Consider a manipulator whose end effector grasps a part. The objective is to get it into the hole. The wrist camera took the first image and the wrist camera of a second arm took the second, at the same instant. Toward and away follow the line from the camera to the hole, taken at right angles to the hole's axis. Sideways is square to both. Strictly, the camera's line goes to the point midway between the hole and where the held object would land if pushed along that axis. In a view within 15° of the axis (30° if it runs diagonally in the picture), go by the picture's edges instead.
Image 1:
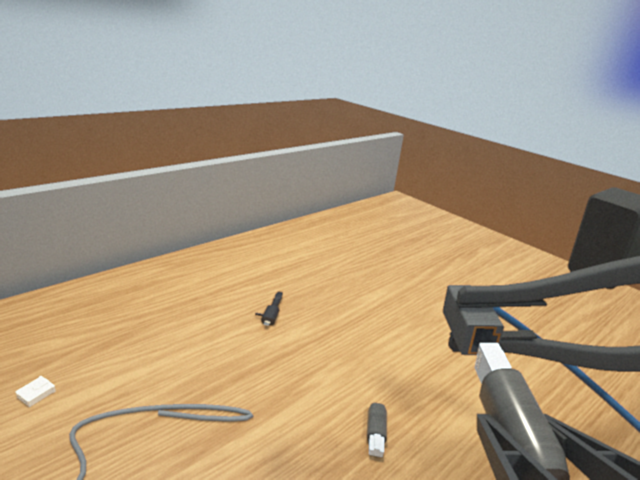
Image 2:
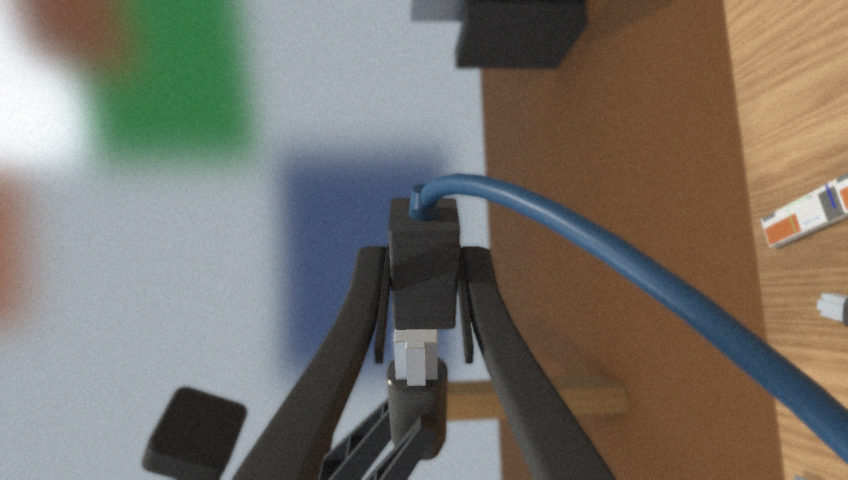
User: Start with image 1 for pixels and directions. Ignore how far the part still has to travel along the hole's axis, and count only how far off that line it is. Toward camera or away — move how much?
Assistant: 3.3 mm away from the camera.
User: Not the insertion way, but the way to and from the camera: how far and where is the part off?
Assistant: 3.3 mm too close to the camera
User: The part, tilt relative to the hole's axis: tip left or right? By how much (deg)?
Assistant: Right, 1 degree
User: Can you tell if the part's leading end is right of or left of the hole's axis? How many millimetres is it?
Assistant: Left, 1.3 mm
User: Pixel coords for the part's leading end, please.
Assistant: [485, 355]
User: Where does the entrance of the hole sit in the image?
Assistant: [482, 340]
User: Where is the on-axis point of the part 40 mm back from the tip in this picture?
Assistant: [530, 451]
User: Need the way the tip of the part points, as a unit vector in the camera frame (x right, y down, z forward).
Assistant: [0.00, -0.47, 0.88]
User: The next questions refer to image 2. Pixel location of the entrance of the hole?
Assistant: [423, 309]
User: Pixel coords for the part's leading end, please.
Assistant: [415, 332]
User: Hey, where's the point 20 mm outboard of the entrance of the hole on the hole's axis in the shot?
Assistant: [423, 365]
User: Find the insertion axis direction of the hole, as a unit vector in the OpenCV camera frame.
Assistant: [0.00, -0.84, -0.54]
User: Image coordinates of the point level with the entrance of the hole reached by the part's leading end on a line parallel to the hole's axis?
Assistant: [415, 302]
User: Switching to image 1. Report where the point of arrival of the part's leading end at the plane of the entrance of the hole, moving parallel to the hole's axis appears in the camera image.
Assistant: [476, 336]
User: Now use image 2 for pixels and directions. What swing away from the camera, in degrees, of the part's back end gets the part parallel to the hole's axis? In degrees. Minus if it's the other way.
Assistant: -1
